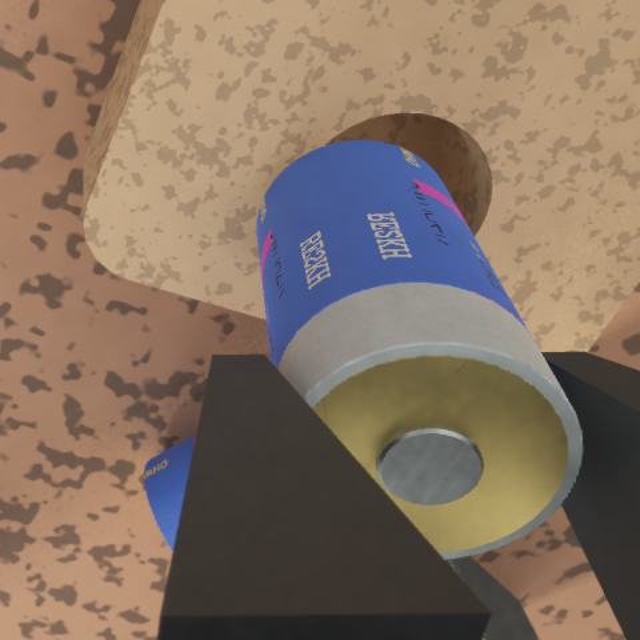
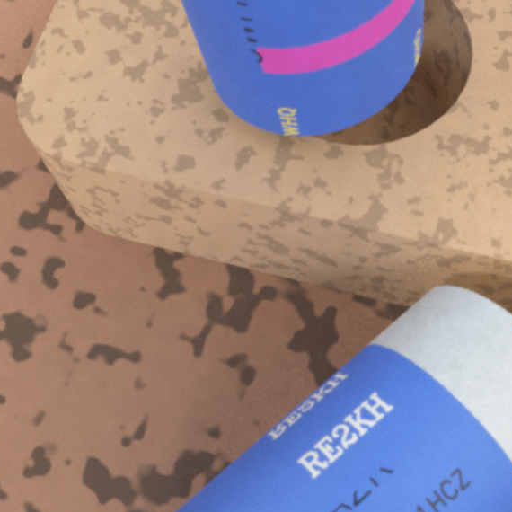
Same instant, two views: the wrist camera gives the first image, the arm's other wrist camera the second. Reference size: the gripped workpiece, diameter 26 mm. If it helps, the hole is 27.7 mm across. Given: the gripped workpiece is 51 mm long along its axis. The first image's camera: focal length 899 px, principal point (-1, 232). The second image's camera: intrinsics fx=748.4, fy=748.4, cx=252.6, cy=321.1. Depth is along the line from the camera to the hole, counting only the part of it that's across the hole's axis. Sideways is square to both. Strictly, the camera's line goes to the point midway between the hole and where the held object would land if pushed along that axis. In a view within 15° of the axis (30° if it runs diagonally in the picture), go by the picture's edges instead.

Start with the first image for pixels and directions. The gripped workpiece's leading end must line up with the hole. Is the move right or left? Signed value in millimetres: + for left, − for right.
-6

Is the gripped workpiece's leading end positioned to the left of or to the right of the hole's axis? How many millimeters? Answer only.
6 mm left

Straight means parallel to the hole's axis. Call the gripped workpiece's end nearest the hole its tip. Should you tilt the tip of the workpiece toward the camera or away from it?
toward

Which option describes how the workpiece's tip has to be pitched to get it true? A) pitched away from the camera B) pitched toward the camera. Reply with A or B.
B

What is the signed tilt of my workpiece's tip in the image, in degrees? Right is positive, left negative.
5.2°

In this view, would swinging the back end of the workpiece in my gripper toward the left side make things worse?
Yes
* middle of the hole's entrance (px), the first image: (390, 203)
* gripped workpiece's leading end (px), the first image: (351, 224)
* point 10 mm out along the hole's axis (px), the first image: (412, 236)
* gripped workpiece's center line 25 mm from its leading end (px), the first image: (381, 318)
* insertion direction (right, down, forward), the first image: [0.08, -0.47, 0.88]
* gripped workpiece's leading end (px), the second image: (312, 45)
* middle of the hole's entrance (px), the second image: (360, 50)
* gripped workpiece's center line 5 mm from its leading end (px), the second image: (307, 16)
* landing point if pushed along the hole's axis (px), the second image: (312, 64)
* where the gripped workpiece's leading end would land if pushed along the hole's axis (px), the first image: (344, 213)

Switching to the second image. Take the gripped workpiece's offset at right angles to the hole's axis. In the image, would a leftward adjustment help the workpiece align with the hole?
No

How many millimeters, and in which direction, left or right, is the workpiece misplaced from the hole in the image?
6 mm, left
